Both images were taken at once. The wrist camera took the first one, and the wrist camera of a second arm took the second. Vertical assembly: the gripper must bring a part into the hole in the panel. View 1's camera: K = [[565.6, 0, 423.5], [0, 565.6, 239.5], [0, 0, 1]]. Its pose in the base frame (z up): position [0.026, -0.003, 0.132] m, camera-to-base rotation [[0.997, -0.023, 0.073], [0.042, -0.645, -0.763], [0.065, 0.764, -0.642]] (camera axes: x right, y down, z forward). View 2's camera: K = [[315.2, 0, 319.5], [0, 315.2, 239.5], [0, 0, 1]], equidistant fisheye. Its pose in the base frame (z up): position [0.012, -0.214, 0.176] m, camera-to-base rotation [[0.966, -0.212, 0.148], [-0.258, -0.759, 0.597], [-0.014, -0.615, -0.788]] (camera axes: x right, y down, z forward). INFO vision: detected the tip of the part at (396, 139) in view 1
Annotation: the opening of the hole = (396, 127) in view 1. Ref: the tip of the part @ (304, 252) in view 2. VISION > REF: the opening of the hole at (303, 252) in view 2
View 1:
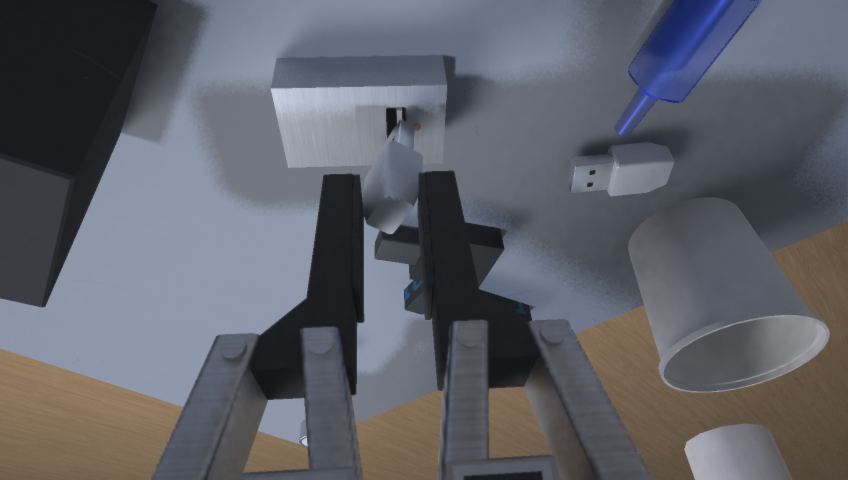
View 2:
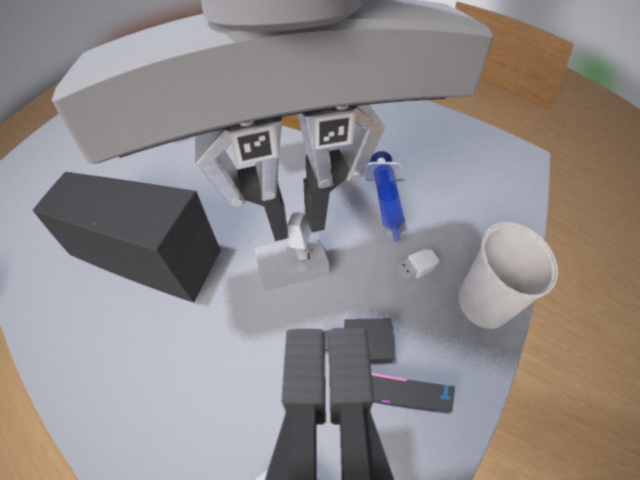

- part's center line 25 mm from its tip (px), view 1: (390, 200)
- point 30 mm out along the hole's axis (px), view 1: (400, 210)
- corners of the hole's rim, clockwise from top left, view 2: (297, 245), (305, 243), (310, 259), (302, 261)
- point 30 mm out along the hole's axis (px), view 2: (301, 221)
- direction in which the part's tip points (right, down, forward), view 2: [0.13, 0.66, 0.74]
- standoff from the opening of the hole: 2.3 mm
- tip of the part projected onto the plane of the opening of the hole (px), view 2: (304, 254)
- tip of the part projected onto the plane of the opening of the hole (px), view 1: (396, 133)
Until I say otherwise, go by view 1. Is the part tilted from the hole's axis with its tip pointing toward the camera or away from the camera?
away
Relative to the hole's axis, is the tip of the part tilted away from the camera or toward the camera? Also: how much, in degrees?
away, 6°
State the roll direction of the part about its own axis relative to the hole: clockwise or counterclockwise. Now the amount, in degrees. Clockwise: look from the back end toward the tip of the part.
clockwise, 30°
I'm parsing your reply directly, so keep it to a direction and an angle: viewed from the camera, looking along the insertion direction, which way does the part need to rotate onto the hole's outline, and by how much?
counterclockwise 30°
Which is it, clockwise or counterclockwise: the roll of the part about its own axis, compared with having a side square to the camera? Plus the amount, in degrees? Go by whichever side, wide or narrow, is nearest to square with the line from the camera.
clockwise, 24°
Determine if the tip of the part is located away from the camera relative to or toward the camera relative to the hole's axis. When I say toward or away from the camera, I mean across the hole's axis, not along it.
away
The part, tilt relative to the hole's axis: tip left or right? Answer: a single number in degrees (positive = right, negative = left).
5
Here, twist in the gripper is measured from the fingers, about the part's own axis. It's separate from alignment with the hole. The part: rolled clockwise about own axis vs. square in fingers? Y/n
yes
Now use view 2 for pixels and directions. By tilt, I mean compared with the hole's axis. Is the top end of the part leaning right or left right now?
Left
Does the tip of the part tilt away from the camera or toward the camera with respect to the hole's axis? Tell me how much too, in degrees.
toward, 5°
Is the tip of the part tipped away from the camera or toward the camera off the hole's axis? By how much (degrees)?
toward, 5°
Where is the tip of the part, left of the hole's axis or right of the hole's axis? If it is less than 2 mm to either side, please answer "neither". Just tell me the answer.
neither
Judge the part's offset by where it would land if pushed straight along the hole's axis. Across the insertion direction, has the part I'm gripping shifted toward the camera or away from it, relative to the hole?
It has shifted toward the camera.
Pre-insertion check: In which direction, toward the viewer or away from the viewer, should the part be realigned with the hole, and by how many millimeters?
Away from the viewer, 2.0 mm
